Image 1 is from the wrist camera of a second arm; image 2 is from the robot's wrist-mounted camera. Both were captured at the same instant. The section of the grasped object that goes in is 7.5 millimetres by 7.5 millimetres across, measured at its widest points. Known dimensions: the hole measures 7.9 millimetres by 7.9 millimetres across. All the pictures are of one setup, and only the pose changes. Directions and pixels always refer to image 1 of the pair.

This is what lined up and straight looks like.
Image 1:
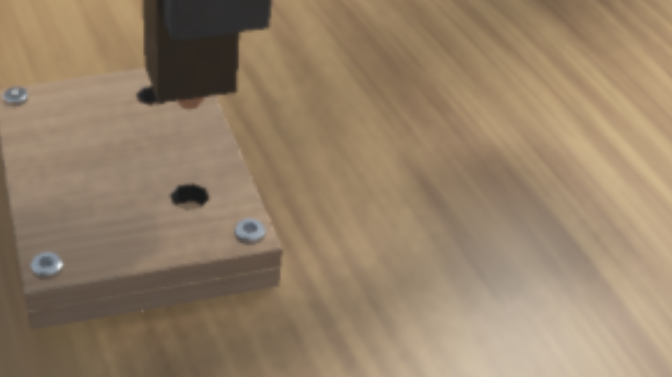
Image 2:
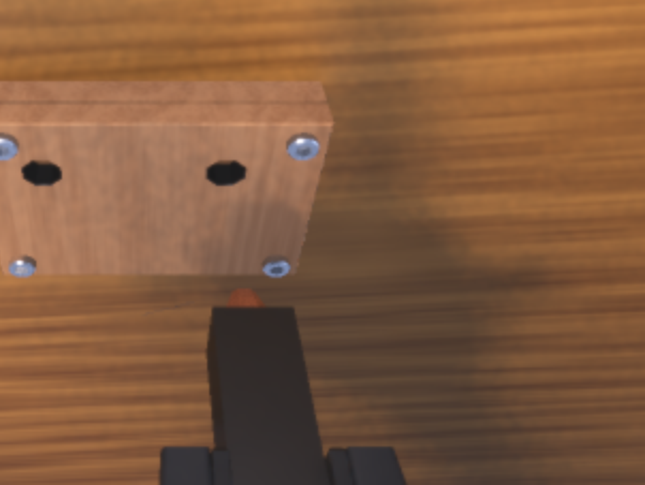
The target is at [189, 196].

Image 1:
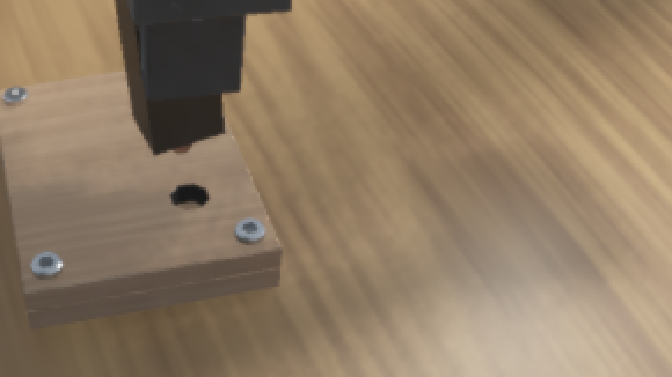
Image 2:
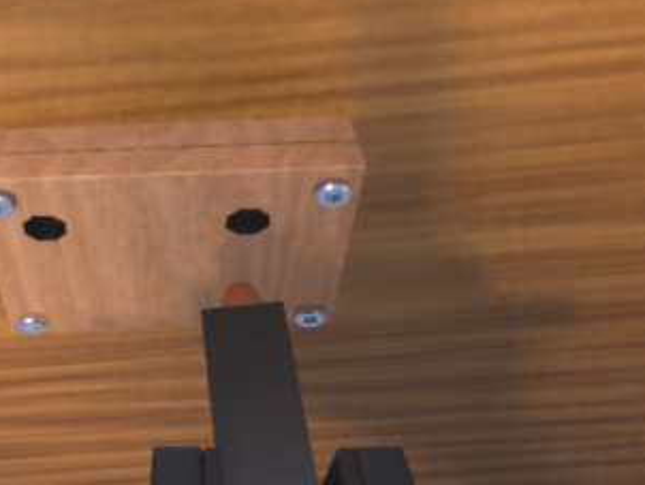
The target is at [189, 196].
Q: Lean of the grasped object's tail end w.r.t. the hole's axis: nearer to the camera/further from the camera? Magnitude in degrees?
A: nearer, 2°
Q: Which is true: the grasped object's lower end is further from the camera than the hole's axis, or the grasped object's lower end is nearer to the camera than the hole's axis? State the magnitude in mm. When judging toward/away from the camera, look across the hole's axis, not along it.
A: further, 2.7 mm
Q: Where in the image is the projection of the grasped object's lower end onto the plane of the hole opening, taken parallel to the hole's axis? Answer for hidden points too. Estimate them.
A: [181, 188]
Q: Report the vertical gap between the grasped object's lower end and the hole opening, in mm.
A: 11.5 mm

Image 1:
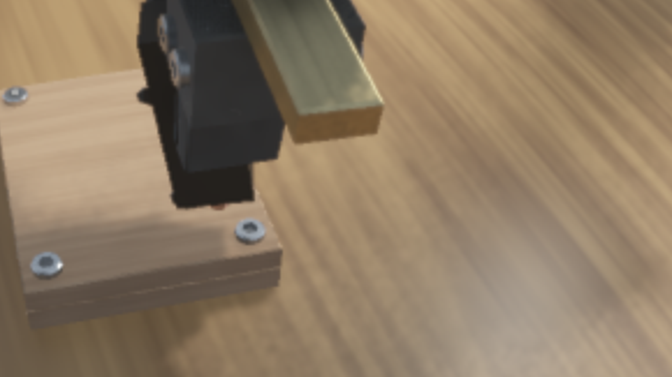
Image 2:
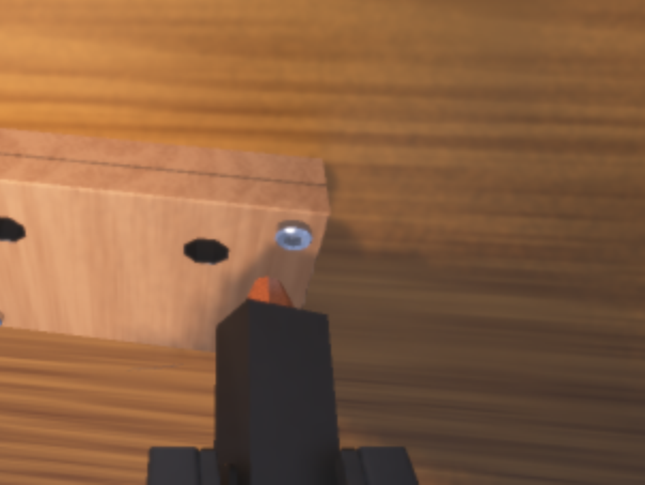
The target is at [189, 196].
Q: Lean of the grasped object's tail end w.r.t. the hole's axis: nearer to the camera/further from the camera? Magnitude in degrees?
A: nearer, 3°
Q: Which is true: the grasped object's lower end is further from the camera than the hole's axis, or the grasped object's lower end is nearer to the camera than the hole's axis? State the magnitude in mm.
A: nearer, 9.1 mm
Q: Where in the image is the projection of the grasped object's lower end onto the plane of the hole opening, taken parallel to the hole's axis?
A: [218, 226]
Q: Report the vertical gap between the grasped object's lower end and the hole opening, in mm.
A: 6.4 mm

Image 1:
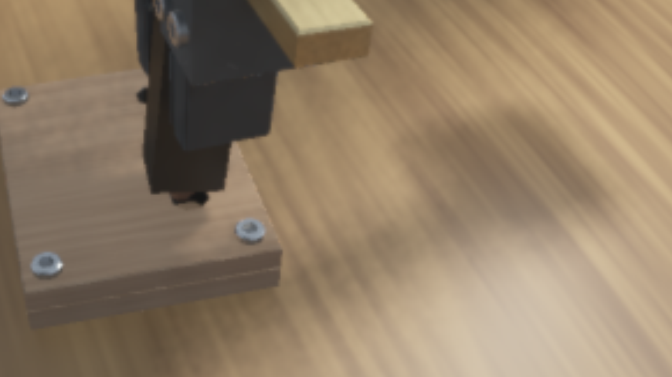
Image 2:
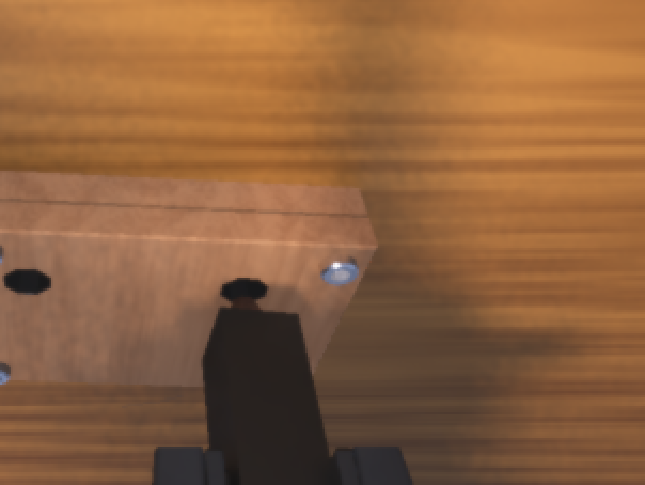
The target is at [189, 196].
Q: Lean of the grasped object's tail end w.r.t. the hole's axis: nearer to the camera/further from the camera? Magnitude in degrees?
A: further, 2°
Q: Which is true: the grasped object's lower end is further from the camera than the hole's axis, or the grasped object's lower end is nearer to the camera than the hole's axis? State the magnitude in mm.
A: nearer, 0.6 mm
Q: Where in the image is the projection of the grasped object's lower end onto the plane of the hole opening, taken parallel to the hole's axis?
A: [180, 198]
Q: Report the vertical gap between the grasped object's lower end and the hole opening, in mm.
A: 1.1 mm

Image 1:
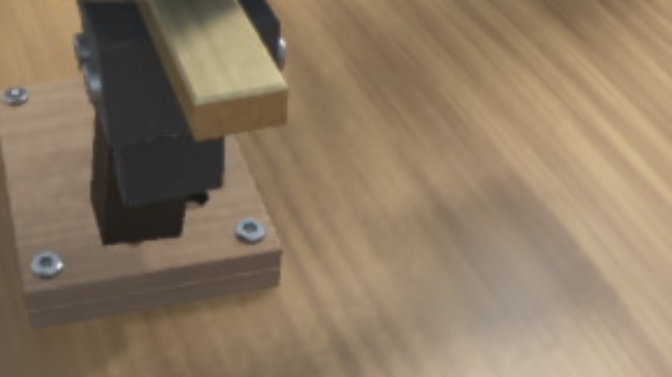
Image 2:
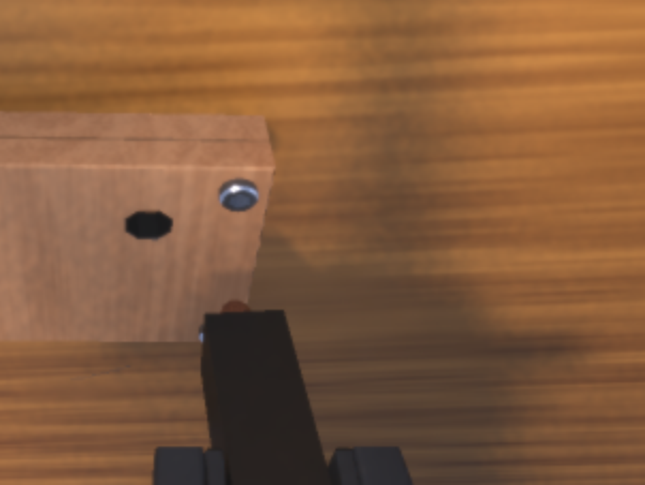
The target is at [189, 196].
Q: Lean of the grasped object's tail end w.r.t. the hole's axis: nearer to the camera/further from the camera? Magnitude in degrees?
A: nearer, 2°
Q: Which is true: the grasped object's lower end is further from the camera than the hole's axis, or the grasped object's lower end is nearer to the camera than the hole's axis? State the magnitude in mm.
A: nearer, 18.2 mm
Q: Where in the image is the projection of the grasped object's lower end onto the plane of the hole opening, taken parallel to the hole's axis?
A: [134, 258]
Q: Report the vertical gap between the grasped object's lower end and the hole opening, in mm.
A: 5.5 mm
